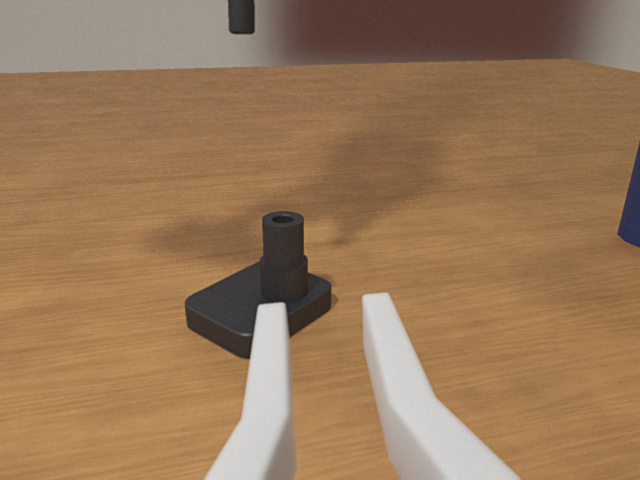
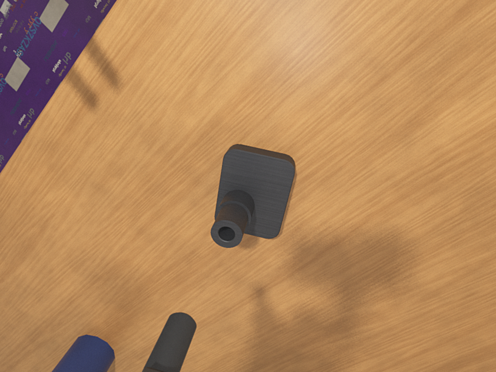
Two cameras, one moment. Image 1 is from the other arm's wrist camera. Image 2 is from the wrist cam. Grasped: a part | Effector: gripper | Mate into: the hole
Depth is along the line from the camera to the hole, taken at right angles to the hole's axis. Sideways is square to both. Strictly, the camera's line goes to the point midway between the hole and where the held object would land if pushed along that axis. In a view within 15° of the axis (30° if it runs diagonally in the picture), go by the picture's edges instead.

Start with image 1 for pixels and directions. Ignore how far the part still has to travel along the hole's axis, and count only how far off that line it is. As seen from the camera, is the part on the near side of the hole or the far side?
near
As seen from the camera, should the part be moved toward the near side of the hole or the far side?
far
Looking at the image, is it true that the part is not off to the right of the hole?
Yes
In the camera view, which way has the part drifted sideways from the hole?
To the left
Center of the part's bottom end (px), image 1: (242, 33)
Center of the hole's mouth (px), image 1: (282, 218)
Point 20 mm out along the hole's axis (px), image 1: (282, 179)
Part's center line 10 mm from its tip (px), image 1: (241, 6)
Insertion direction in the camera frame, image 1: [-0.01, 0.91, 0.42]
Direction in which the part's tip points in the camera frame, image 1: [-0.03, 0.91, 0.41]
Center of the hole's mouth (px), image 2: (226, 234)
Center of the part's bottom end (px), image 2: (183, 320)
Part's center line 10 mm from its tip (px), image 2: (172, 346)
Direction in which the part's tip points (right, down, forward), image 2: [0.17, -0.43, 0.89]
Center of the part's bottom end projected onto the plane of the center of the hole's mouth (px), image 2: (232, 206)
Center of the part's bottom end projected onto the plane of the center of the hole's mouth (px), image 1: (251, 231)
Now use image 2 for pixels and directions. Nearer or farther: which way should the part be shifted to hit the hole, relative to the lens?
Farther
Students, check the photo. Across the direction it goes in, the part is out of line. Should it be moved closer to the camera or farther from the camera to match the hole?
Farther
